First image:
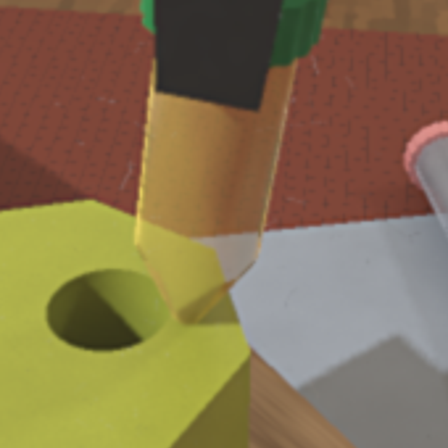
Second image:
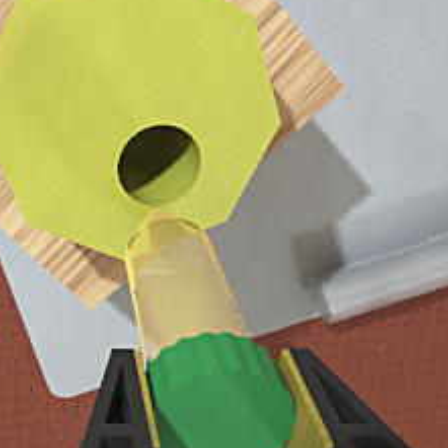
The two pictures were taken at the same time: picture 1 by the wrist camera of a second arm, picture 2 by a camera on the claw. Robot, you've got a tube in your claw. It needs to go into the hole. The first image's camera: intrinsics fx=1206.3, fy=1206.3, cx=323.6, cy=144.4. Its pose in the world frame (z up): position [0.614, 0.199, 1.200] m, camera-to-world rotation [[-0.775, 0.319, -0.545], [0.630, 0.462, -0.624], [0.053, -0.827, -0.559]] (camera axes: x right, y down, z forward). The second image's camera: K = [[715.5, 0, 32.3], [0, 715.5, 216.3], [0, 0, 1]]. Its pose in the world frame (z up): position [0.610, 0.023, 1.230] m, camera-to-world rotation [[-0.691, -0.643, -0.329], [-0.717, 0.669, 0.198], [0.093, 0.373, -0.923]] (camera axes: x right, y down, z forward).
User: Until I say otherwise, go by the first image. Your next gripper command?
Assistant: Tilt the tube's tail end 6° to the left and 7° away from the viewer, pivoting on its tip. Shift the tube 16 mm to the left and 4 mm away from the viewer. Then push it straight in.
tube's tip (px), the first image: (187, 313)
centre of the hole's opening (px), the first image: (108, 308)
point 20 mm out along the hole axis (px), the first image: (103, 233)
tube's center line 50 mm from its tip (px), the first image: (214, 132)
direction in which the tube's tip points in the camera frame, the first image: [-0.17, 0.75, 0.63]
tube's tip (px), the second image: (156, 217)
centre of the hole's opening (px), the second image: (159, 166)
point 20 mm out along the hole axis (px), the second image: (177, 188)
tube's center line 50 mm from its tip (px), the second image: (186, 315)
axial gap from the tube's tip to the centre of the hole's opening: 1 mm
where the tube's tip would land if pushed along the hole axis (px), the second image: (156, 216)
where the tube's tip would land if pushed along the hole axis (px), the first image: (187, 316)
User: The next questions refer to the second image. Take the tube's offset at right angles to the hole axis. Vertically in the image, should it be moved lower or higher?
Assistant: Higher
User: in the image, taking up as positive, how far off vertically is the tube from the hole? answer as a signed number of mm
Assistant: -17 mm
